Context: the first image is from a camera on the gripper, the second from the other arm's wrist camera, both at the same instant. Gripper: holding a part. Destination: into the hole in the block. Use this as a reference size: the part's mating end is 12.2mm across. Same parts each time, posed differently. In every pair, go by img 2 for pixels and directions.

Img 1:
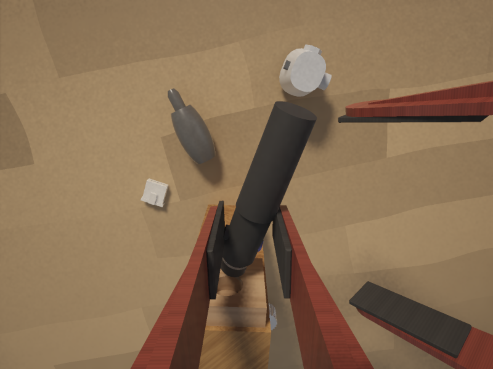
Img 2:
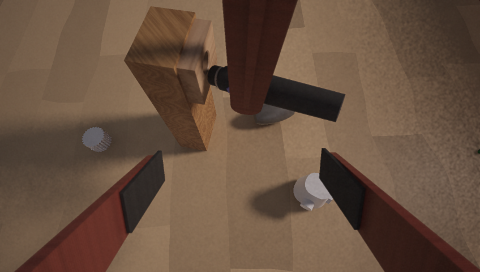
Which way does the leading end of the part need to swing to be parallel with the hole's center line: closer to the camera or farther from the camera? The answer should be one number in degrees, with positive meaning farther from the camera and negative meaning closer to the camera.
-19

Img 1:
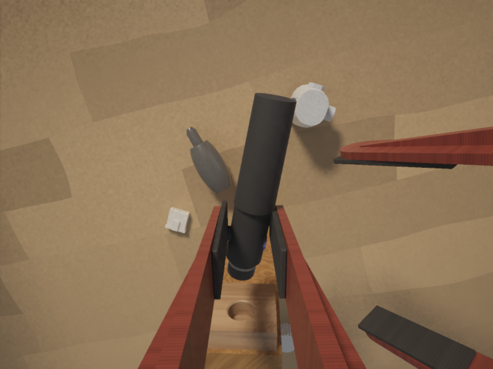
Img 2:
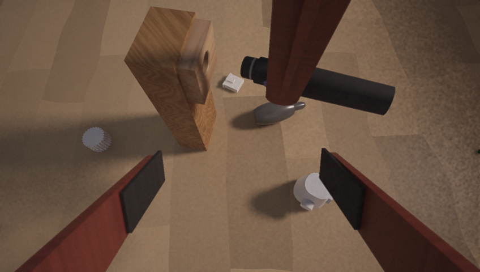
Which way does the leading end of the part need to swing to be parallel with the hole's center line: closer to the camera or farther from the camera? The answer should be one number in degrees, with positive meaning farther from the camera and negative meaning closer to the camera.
-12
